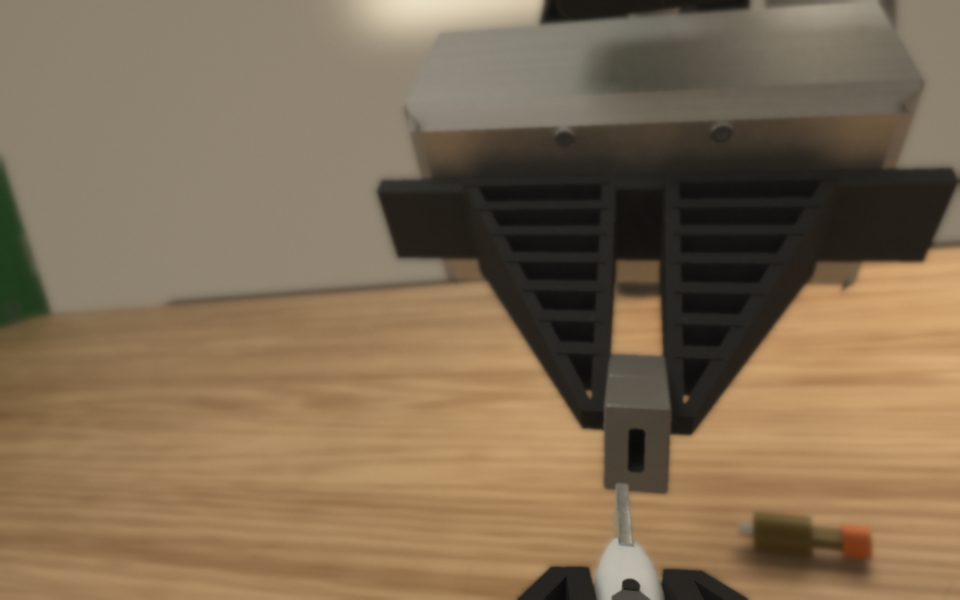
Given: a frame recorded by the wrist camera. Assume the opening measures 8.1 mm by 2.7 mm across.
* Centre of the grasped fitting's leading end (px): [620, 502]
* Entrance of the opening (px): [636, 450]
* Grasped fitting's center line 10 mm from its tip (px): [623, 547]
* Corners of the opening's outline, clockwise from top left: [628, 428], [645, 429], [644, 473], [627, 471]
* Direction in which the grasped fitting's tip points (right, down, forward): [0.16, -0.32, 0.93]
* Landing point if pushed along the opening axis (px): [622, 465]

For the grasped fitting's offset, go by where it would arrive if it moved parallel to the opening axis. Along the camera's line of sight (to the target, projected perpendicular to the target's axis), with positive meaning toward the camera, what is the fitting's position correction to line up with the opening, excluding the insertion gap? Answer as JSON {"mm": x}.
{"mm": 2.9}

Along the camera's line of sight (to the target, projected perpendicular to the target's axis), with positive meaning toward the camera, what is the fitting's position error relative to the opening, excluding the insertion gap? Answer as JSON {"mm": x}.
{"mm": -2.9}

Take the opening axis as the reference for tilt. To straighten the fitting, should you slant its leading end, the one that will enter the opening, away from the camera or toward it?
away

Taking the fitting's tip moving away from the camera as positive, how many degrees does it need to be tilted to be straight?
2.2°

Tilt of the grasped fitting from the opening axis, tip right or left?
Left

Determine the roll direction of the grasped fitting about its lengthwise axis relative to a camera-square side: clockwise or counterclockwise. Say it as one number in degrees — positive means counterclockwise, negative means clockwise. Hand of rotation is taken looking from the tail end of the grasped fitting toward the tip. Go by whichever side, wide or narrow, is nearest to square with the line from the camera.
-6.0
